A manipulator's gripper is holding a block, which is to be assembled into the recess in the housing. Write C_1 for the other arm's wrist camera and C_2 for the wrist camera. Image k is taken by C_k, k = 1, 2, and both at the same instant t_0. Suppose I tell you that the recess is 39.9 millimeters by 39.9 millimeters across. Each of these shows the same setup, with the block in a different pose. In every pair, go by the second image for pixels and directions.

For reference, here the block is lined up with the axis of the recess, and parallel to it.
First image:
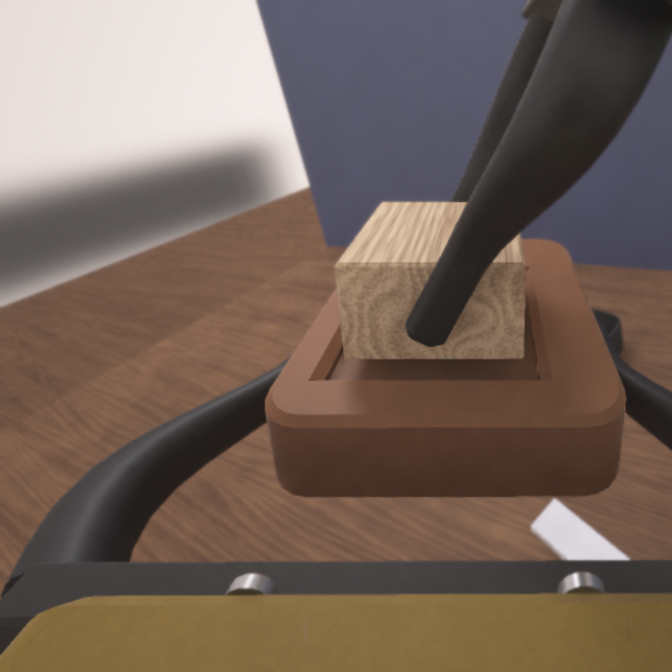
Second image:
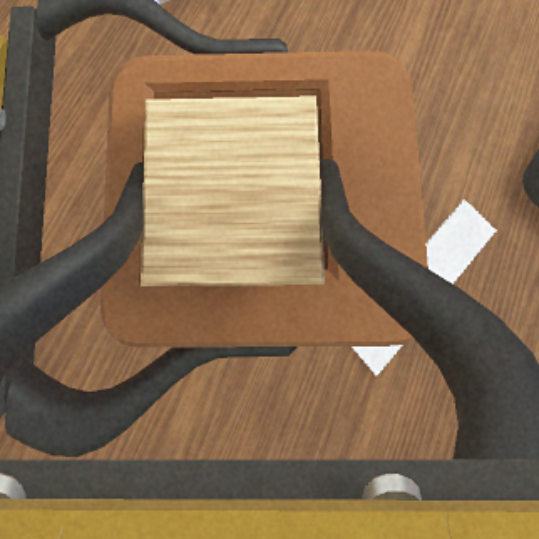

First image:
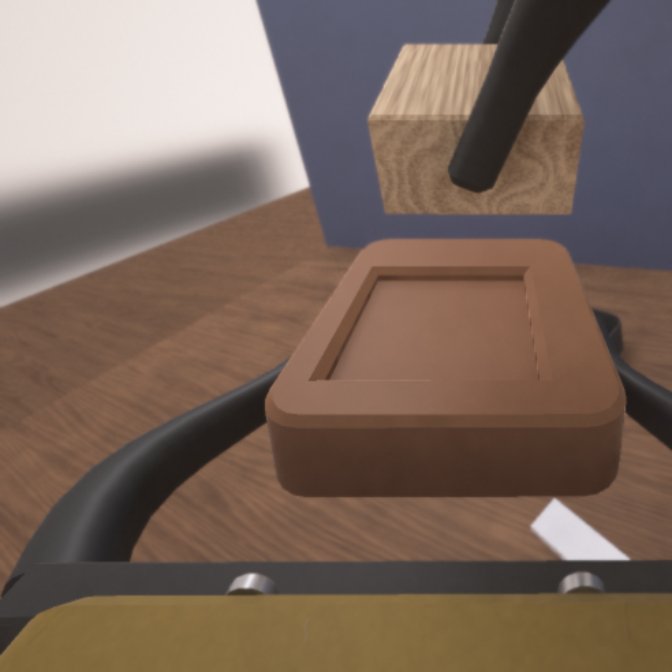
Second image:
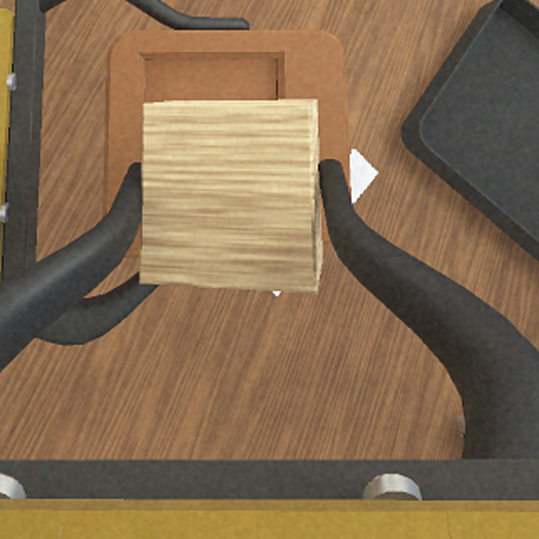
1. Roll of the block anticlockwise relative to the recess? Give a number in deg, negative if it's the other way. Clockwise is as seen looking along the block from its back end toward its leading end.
0

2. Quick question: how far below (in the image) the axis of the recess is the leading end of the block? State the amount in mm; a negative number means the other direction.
8.4

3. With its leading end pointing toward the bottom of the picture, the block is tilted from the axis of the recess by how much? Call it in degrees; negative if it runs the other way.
0

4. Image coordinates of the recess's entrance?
(213,127)

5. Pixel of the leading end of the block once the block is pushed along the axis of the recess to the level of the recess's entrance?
(226,156)

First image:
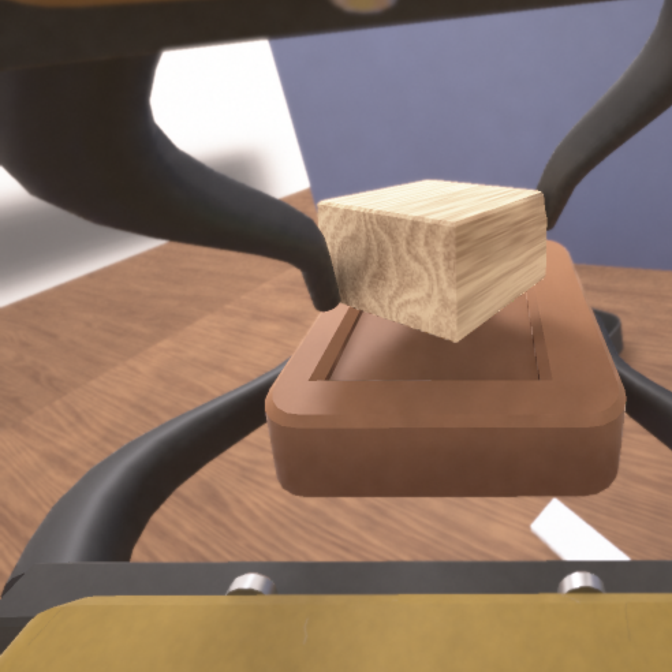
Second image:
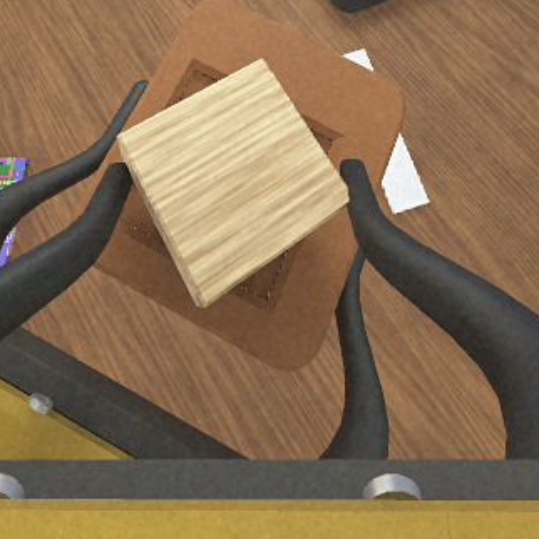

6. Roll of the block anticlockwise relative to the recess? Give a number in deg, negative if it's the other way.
-32

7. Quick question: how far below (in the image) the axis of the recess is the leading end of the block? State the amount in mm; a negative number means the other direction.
2.7

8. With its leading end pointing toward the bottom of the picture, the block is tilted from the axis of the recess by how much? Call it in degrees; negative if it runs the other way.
7

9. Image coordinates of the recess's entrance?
(229,176)

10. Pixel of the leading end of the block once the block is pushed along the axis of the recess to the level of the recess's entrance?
(223,188)
